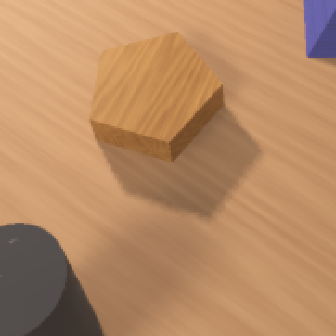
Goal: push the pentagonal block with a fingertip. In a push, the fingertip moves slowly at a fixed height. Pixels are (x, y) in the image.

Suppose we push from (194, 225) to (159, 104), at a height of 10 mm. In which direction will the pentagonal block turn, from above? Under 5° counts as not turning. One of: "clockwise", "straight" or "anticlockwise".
straight
